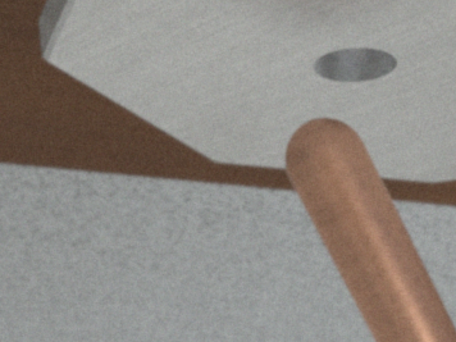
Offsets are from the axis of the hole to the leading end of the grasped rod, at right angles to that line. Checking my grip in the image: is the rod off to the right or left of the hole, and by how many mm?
Left, 5.2 mm
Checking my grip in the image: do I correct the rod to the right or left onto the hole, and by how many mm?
Right, 5.2 mm
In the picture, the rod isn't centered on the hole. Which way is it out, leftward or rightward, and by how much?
Leftward, 5.2 mm
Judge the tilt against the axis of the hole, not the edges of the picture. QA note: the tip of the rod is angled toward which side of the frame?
Left
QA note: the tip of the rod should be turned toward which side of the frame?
Right
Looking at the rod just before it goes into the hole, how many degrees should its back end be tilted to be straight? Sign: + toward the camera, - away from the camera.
+14°
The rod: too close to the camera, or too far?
Too close
